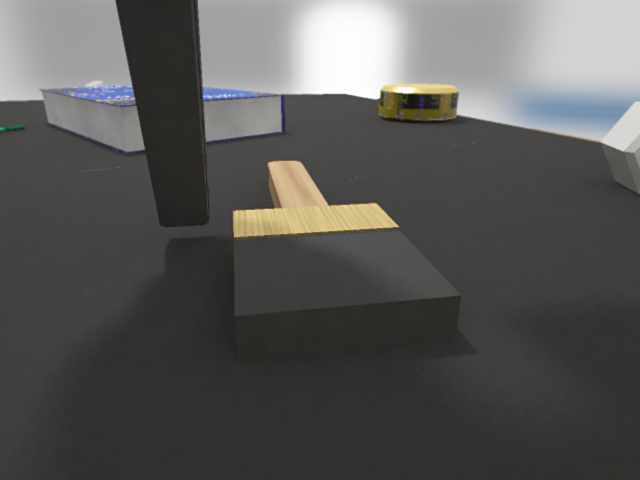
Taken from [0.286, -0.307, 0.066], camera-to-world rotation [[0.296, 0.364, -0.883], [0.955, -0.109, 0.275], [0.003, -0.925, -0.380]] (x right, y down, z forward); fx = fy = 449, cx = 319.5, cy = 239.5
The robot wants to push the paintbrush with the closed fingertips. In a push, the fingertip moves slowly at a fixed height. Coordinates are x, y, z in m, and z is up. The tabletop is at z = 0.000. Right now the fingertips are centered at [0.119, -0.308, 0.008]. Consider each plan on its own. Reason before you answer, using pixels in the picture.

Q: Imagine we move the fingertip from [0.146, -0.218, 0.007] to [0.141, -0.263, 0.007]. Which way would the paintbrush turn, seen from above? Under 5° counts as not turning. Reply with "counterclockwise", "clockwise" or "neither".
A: Center of mass: [310, 232]
Path: [434, 222] to [317, 229]
The line of the push goes through the center of mass.
That leaves almost no lever to turn it.
Answer: neither

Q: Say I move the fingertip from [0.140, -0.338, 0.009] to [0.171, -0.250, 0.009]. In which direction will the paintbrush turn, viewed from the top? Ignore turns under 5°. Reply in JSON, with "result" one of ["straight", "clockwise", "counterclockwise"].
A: Center of mass: [310, 232]
Path: [91, 247] to [385, 252]
Looking along the push, its line passes 0.023 m right of the center of mass.
Pushing on the right turns it counterclockwise.
Answer: {"result": "counterclockwise"}

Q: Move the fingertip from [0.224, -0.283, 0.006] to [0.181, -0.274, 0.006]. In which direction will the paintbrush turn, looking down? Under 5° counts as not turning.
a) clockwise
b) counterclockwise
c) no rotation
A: Center of mass: [310, 232]
Path: [346, 399] to [321, 287]
The line of the push goes through the center of mass.
That leaves almost no lever to turn it.
Answer: c
